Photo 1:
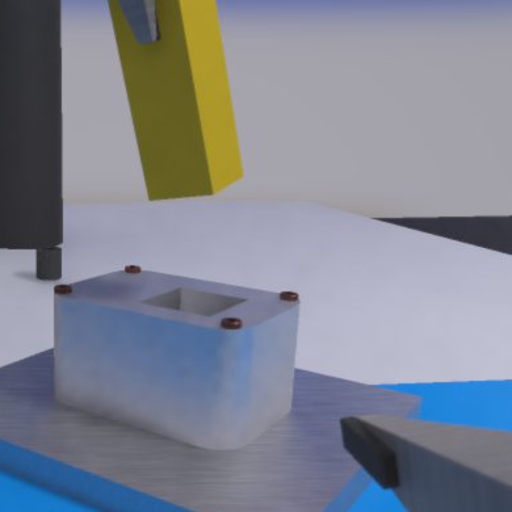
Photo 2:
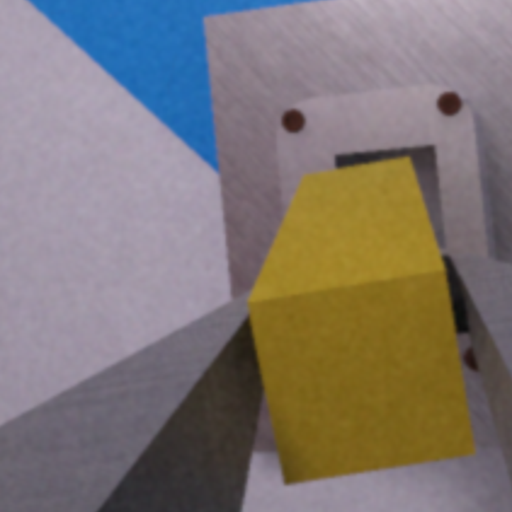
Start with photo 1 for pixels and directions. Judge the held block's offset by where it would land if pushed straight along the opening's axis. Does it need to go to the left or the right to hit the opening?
right

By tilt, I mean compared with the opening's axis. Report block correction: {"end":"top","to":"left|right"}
{"end":"top","to":"right"}

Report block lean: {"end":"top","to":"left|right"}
{"end":"top","to":"left"}

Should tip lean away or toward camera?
toward

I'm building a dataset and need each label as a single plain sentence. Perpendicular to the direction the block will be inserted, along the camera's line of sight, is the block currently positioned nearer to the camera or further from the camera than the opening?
It is positioned nearer to the camera.

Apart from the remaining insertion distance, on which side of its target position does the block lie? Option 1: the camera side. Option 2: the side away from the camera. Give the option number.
1

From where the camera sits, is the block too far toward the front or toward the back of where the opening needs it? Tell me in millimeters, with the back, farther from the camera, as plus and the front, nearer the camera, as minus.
-1.2 mm
